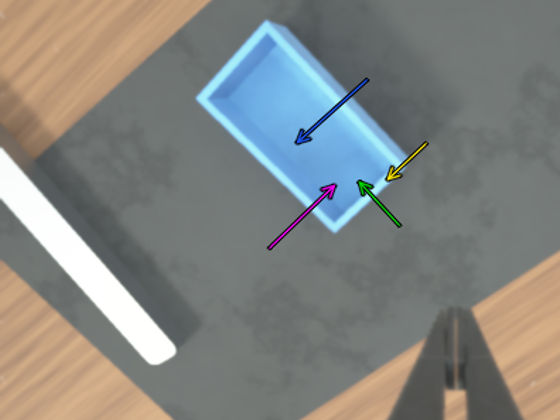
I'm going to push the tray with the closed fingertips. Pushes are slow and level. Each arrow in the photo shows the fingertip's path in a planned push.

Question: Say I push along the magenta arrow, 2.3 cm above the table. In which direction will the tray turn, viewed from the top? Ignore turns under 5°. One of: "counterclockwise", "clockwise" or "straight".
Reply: counterclockwise
